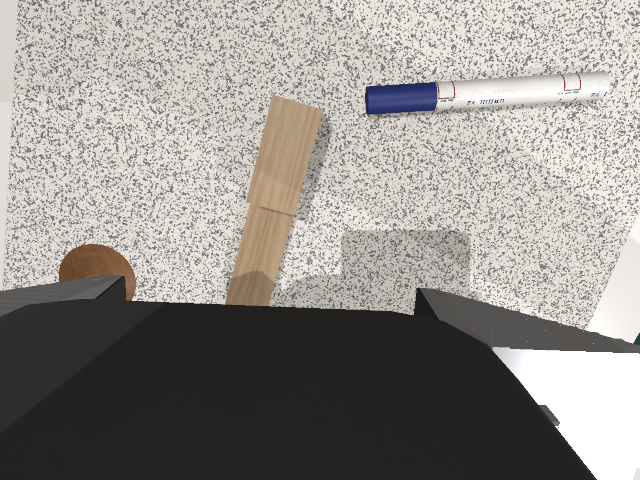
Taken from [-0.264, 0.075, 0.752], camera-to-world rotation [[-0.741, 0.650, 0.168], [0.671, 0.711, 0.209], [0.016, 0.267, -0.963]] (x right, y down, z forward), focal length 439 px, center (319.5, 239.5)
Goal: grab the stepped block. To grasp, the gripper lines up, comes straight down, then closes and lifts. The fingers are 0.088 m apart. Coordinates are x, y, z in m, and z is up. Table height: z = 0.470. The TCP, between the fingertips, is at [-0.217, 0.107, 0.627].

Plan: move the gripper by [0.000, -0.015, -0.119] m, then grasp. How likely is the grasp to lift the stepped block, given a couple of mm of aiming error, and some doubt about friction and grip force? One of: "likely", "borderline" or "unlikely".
borderline
